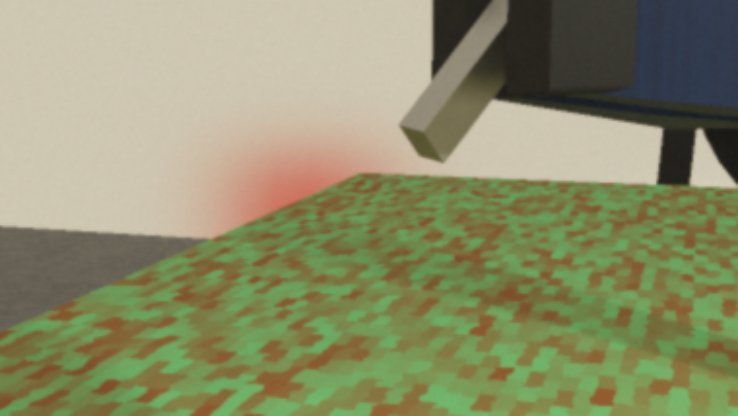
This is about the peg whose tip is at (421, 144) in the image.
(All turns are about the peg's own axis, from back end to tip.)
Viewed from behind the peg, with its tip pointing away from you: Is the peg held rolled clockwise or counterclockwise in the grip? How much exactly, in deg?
Counterclockwise, 11°
